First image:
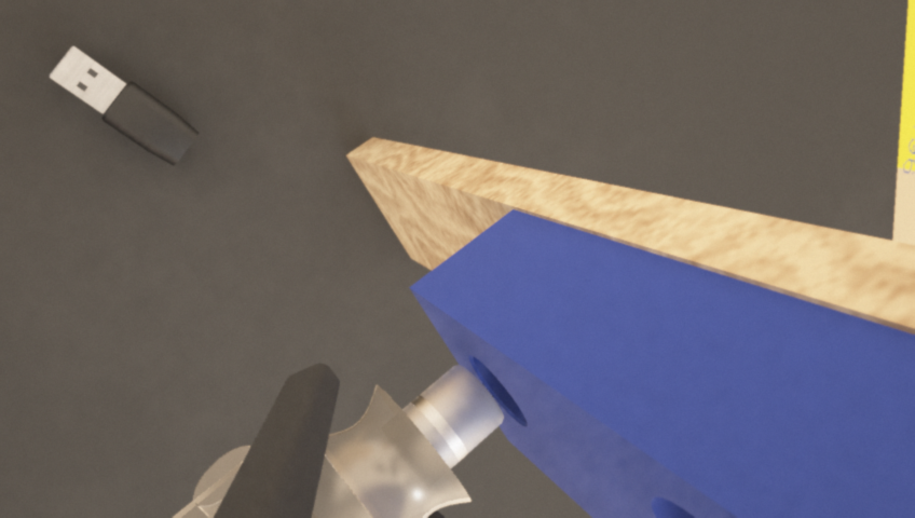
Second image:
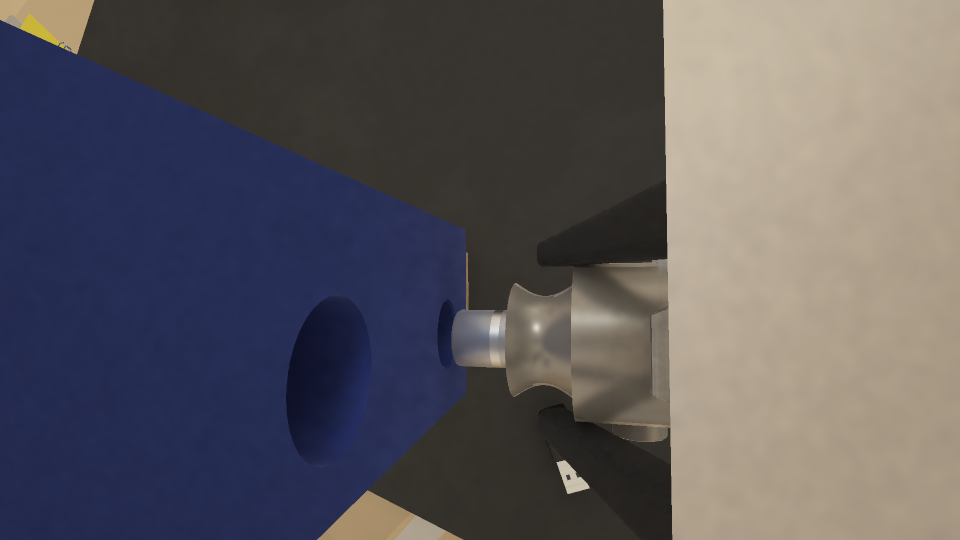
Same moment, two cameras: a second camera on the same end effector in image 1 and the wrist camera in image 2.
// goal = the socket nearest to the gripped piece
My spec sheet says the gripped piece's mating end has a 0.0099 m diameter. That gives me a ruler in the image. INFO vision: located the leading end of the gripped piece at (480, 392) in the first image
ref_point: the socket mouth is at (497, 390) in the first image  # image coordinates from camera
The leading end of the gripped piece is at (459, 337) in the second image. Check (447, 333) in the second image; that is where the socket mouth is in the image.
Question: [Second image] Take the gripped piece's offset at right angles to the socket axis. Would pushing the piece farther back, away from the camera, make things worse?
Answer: Yes
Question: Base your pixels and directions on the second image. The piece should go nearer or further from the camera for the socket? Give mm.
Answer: Nearer, 1.3 mm.
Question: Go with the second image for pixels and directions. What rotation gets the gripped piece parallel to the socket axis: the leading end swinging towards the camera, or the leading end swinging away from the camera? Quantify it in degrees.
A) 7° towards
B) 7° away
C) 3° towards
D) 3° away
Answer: C
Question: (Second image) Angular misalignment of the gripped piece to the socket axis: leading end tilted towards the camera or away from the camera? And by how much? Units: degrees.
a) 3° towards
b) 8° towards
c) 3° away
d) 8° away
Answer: c
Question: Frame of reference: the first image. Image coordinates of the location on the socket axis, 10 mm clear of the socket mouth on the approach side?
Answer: (439, 439)
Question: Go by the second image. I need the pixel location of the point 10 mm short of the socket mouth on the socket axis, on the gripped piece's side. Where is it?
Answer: (503, 334)
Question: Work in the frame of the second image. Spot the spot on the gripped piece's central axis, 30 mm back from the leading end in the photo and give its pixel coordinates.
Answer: (637, 342)
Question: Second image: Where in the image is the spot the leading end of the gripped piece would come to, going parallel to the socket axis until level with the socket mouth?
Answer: (449, 337)
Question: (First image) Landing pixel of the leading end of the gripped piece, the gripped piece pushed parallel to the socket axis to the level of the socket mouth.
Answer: (490, 383)
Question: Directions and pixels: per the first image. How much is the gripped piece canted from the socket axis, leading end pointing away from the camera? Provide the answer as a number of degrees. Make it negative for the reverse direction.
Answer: +2
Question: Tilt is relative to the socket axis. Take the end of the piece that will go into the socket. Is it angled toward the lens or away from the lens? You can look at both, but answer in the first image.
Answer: Away from the lens
